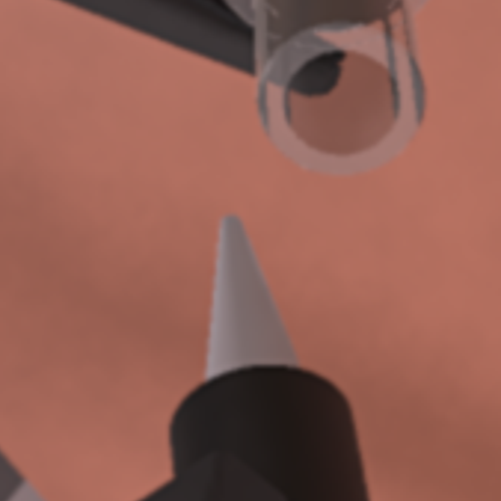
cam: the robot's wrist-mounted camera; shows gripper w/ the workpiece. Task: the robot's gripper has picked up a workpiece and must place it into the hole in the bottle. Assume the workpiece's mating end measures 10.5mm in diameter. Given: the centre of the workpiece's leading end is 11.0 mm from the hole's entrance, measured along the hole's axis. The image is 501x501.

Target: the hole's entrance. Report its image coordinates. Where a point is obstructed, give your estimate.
(342, 104)

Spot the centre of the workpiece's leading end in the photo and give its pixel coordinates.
(231, 223)

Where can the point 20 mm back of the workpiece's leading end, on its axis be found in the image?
(253, 371)

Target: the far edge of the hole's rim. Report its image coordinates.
(342, 155)

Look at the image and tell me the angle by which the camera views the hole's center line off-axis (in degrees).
33.0

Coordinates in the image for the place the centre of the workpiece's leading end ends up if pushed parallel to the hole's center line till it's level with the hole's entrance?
(230, 155)

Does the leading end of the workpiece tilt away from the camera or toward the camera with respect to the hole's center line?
toward

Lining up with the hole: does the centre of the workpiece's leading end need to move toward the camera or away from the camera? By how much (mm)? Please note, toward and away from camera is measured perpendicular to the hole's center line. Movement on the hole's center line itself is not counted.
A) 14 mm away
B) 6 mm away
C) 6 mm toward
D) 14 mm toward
C

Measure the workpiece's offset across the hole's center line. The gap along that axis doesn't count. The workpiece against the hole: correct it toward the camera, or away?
toward the camera

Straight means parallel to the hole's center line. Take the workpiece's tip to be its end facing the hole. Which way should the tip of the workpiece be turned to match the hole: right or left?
Right

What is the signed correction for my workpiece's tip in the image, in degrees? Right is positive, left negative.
5.2°
